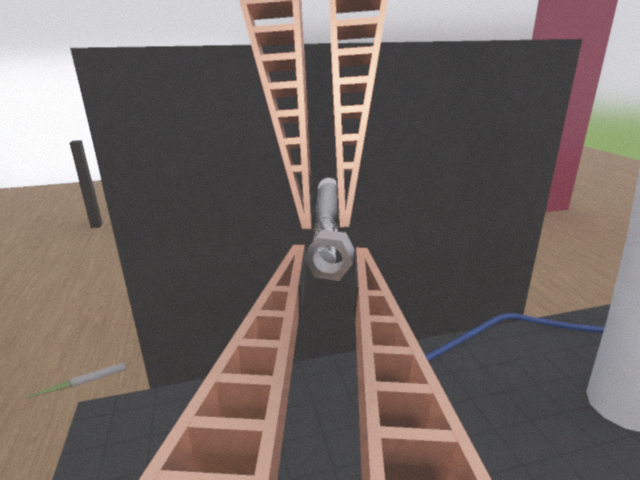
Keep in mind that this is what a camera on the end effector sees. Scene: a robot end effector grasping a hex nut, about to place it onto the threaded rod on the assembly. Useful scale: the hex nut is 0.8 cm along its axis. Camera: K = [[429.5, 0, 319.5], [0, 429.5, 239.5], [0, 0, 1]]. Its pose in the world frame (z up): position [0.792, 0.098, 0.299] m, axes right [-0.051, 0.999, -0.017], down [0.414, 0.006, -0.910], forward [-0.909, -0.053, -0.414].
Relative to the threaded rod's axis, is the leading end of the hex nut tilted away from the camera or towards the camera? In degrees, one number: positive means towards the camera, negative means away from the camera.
-3

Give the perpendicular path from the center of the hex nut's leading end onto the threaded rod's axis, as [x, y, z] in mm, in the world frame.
[-0.1, -3.6, -6.6]
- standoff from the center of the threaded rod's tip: 4.0 mm

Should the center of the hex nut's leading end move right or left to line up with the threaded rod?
left

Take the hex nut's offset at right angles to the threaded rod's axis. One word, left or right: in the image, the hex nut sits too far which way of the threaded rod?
right

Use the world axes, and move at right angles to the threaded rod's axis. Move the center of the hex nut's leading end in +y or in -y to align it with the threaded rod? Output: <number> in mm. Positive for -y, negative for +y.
3.6
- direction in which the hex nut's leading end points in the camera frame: [0.22, -0.36, 0.90]

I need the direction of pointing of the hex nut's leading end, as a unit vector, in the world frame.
[-0.98, 0.17, -0.05]
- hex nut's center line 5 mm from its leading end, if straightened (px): (332, 256)

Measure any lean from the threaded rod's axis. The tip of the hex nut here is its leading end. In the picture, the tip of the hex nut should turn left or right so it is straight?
left

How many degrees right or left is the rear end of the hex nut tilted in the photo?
11° left.
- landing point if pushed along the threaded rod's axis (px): (332, 245)
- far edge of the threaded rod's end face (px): (323, 271)

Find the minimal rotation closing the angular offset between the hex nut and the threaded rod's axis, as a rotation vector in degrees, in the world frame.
[0, 4, 10]

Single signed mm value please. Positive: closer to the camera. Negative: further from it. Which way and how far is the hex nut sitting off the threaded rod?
6.8

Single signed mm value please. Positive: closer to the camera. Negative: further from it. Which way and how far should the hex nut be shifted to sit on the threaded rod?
-6.8
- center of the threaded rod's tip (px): (323, 260)
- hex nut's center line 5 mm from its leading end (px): (329, 255)

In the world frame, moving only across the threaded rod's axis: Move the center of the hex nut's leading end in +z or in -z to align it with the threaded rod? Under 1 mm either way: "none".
-z
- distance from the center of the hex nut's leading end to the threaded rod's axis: 7.5 mm
